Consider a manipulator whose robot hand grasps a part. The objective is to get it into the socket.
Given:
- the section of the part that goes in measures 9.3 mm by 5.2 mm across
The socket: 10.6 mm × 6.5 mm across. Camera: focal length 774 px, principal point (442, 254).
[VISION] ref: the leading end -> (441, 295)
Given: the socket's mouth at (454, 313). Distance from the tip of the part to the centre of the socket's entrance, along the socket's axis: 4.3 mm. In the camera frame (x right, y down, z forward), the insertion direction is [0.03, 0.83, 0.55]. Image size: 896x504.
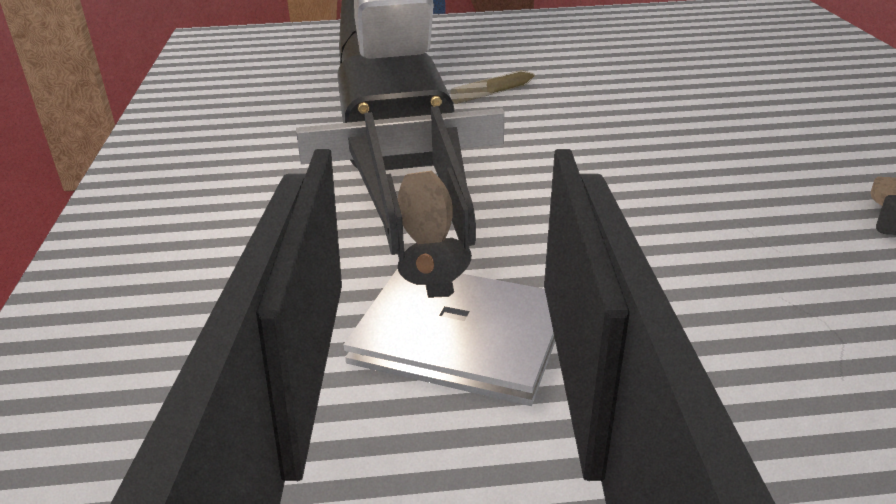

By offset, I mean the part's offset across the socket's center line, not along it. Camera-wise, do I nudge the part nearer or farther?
nearer
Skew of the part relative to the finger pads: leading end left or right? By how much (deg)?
right, 5°
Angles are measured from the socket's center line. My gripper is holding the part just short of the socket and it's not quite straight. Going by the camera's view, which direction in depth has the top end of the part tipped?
Away from the camera
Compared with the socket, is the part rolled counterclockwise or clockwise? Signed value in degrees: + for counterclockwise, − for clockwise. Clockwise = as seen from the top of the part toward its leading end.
-1
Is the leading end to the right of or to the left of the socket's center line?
left
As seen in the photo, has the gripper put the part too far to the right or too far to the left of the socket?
It has put it too far to the left.
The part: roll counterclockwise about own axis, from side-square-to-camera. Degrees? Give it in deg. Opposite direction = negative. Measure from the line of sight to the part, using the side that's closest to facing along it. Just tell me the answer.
-25
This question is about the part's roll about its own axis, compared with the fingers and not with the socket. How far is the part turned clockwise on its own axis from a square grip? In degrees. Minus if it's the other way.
31
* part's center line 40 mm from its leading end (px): (422, 194)
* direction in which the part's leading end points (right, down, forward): [0.18, 0.96, 0.20]
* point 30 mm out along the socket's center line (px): (452, 248)
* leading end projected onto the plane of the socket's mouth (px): (441, 304)
